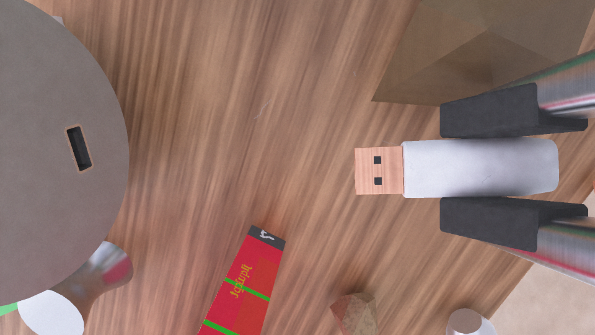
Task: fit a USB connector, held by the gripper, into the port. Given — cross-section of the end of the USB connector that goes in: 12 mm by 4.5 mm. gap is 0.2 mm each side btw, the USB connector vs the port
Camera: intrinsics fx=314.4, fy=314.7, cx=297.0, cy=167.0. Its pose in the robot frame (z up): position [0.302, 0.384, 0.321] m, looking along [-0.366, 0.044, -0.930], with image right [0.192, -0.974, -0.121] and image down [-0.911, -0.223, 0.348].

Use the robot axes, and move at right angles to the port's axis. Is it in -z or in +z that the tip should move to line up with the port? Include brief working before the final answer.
Move down in the image ≈ -8.4 mm, along [-0.92, -0.25, 0.31]
Move away from the camera ≈ -1.2 mm, along [-0.30, -0.08, -0.95]
z: -8.4 × 0.31 + -1.2 × -0.95 = -1.5 mm
Answer: -z

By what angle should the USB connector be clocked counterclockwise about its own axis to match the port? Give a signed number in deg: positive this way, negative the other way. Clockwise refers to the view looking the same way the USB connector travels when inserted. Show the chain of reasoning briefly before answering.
Across its tip, its midline runs from (353, 148) to (355, 194)
Matched to the port, that would run from (353, 149) to (355, 192)
So it's rolled about 20° clockwise
Answer: 20

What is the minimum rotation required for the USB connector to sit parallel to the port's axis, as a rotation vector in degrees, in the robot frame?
[2, 0, -1]

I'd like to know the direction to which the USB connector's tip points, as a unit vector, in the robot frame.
[-0.28, 0.96, -0.03]

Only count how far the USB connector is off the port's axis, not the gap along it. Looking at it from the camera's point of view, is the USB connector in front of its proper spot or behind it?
behind

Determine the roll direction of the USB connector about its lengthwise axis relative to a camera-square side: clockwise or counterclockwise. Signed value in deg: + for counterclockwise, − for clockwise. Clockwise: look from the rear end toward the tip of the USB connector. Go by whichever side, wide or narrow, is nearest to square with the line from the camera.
1

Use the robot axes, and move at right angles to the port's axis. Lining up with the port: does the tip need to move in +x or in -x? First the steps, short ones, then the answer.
Move down in the image ≈ -8.4 mm, along [-0.92, -0.25, 0.31]
Move away from the camera ≈ -1.2 mm, along [-0.30, -0.08, -0.95]
x: -8.4 × -0.92 + -1.2 × -0.3 = 8.1 mm
Answer: +x

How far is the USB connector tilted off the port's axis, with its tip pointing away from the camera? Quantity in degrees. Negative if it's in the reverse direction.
2

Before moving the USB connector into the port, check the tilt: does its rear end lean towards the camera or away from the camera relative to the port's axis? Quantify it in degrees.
Towards, 2°

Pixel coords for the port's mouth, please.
(79, 148)

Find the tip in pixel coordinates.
(354, 171)

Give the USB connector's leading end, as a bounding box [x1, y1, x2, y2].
[353, 147, 355, 194]

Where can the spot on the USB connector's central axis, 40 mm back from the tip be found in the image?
(524, 166)

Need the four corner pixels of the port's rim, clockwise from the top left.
(65, 129), (79, 125), (92, 165), (79, 171)

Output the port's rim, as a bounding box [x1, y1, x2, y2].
[65, 125, 92, 171]

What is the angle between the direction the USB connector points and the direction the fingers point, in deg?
58°

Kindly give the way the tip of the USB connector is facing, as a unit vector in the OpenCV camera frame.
[-0.98, 0.03, 0.17]

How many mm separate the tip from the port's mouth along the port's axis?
78.9 mm

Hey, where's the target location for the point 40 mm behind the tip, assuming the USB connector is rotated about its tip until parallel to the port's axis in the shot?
(521, 167)

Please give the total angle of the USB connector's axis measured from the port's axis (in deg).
2°
